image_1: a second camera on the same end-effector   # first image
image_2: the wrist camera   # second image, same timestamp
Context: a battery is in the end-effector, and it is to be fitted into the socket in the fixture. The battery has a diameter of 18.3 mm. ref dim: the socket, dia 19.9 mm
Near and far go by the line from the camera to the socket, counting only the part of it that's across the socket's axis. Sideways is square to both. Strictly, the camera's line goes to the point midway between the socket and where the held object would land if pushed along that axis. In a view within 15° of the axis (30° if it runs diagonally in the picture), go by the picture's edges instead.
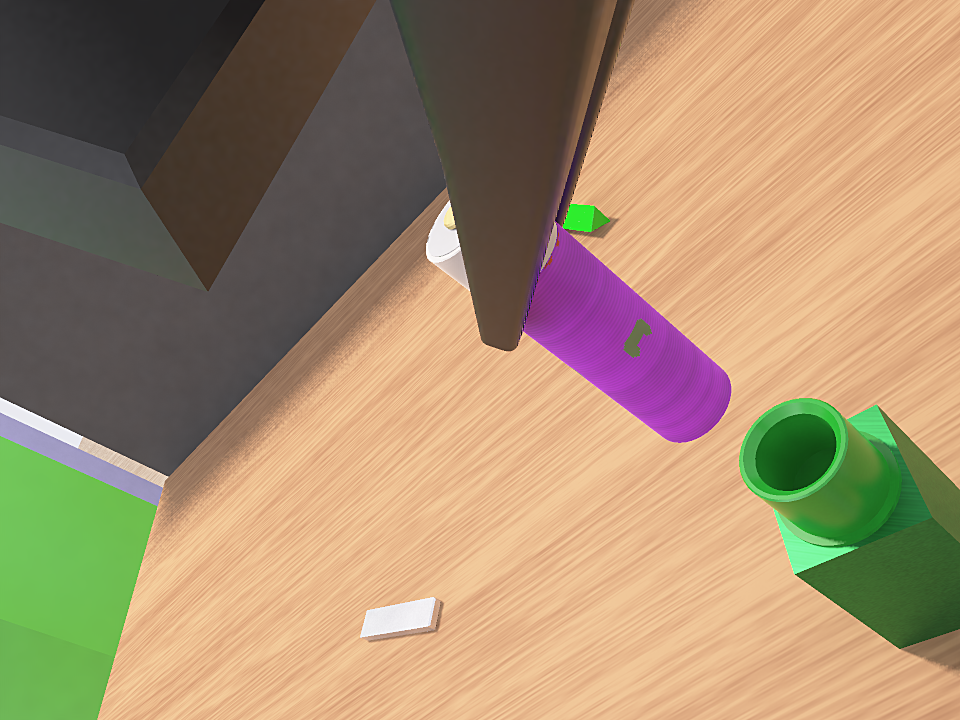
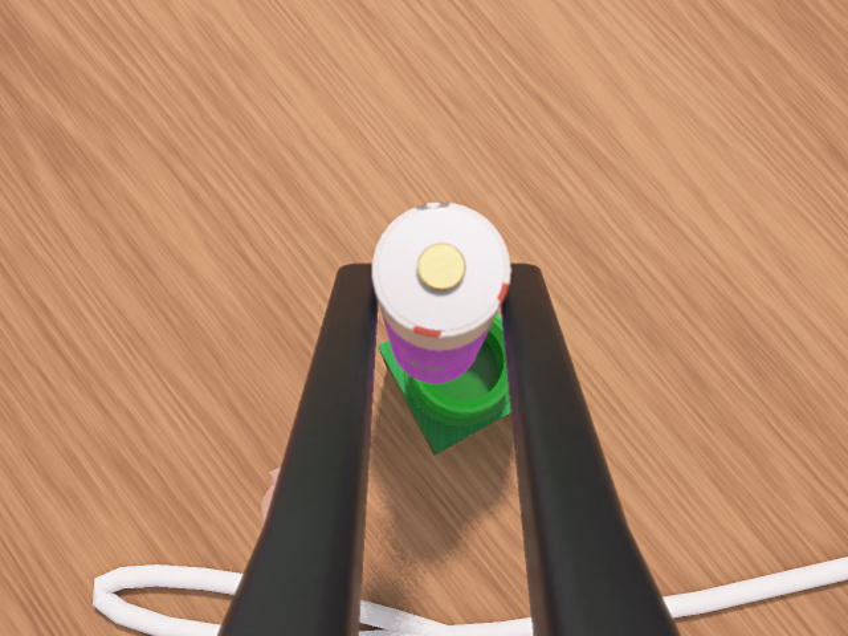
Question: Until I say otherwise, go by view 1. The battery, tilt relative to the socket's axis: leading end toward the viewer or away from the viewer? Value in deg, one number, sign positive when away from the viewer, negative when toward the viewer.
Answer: 0
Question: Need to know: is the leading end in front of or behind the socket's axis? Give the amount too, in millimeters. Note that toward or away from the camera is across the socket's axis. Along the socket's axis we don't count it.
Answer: 5 mm in front
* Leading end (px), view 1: (692, 403)
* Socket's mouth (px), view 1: (789, 447)
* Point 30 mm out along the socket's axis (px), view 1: (716, 384)
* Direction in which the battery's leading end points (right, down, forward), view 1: [0.71, 0.50, 0.49]
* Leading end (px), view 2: (435, 339)
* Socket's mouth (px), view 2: (464, 359)
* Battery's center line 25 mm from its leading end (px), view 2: (436, 319)
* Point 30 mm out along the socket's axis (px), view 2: (471, 342)
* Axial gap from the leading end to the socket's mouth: 36 mm
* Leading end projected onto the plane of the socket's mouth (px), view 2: (433, 360)
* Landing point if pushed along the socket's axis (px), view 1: (784, 478)
